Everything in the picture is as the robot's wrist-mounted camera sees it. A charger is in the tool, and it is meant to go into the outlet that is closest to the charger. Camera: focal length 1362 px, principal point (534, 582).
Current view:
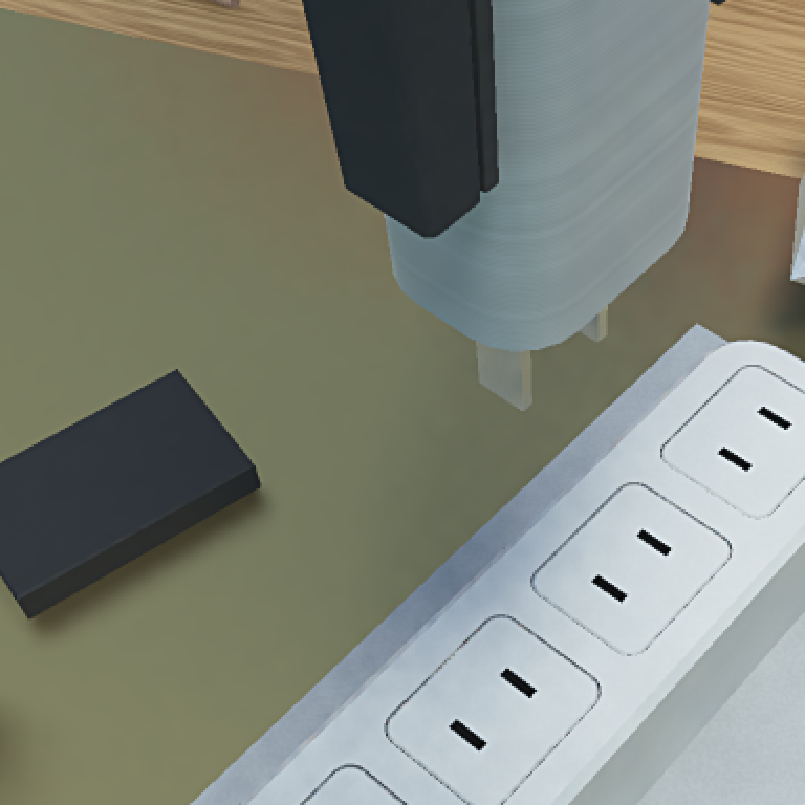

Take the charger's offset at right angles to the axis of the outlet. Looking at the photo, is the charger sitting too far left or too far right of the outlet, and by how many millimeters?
Too far right, 9.0 mm

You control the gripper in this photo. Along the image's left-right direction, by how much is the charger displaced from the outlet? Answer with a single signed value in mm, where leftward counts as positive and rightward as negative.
-9.0 mm

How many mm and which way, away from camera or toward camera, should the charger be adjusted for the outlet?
2.6 mm away from the camera.

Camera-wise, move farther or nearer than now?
Farther

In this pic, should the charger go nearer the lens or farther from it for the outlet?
Farther
